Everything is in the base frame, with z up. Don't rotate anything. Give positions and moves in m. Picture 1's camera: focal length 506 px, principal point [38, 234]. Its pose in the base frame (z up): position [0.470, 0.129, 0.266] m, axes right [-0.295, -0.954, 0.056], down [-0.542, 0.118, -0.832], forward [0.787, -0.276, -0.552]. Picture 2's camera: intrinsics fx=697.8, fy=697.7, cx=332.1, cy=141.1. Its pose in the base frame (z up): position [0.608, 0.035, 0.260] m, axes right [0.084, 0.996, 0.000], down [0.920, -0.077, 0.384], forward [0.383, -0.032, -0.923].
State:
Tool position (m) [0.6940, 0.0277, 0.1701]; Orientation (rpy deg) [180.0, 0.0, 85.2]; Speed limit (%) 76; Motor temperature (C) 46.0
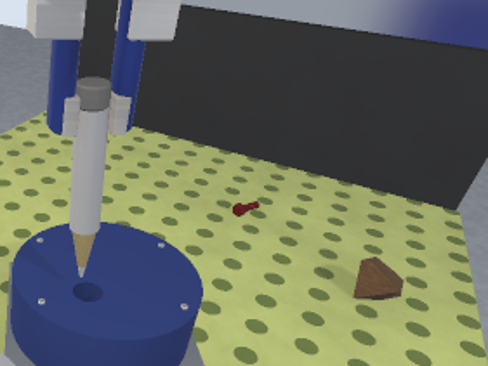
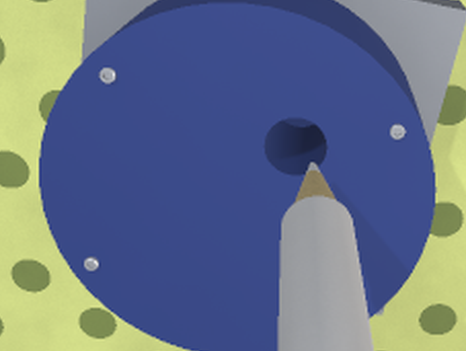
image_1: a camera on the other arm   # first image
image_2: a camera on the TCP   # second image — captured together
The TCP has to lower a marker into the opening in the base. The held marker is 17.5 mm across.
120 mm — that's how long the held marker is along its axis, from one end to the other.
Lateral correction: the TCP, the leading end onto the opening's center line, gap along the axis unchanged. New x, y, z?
[0.6931, 0.0222, 0.1701]
